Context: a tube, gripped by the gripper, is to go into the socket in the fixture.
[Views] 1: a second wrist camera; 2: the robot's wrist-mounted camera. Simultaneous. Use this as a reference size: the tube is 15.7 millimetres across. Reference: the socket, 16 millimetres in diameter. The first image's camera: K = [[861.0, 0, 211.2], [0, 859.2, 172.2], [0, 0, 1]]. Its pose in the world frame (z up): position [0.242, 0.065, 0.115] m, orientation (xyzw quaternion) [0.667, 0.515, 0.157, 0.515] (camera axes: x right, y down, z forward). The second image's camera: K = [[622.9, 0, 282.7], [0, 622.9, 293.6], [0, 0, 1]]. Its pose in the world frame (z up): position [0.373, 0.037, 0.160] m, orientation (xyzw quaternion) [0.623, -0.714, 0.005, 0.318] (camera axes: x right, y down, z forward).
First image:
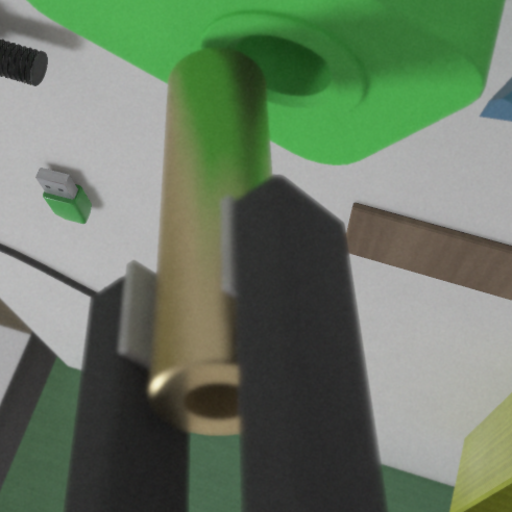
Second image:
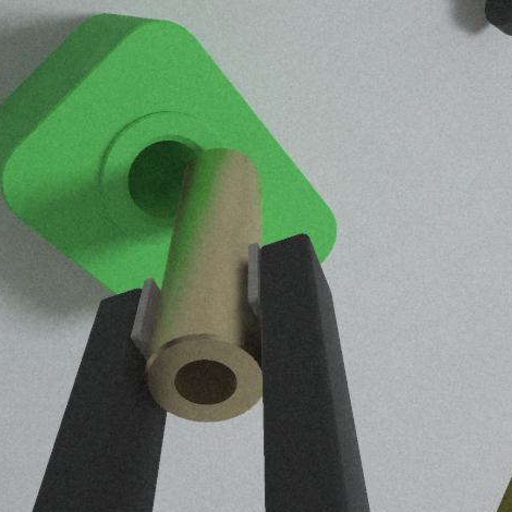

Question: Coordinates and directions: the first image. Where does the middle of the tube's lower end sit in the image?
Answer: (216, 87)
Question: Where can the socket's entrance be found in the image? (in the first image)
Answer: (279, 73)
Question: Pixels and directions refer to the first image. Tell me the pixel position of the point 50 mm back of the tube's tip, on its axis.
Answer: (218, 352)
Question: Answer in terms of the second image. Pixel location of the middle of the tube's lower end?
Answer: (222, 184)
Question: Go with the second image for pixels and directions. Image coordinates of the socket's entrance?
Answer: (169, 182)
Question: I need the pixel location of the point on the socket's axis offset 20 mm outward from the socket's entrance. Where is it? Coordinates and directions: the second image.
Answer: (206, 210)
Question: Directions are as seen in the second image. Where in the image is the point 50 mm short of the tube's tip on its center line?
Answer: (208, 349)
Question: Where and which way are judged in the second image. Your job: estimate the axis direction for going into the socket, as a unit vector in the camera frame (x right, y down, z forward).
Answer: [-0.46, -0.39, 0.80]
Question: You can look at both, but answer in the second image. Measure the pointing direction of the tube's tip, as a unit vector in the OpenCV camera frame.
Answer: [-0.04, -0.59, 0.81]
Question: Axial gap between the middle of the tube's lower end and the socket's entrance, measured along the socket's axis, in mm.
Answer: 4 mm
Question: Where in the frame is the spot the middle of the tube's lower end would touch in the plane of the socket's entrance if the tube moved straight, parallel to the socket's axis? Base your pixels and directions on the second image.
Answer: (215, 180)
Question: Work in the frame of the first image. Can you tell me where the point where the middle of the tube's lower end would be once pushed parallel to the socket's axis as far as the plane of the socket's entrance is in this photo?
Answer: (224, 69)
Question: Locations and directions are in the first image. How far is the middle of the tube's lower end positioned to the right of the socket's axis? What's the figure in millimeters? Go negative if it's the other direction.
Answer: -9
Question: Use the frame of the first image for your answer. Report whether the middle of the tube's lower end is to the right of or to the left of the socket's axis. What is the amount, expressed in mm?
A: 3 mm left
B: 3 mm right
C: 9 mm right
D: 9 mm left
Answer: D
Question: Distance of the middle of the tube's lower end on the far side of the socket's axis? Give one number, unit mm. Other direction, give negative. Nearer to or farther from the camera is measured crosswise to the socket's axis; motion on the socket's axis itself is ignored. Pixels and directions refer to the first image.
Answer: 5
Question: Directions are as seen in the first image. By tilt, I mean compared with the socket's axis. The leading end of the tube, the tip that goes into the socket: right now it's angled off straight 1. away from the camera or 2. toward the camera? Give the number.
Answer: 1
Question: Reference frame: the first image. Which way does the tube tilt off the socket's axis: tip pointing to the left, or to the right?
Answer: left
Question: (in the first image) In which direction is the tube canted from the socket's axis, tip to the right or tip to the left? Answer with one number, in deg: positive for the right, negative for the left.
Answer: -14
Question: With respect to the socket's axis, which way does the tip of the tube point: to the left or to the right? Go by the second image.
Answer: right
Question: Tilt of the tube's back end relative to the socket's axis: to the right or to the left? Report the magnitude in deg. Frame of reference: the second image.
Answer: left, 25°
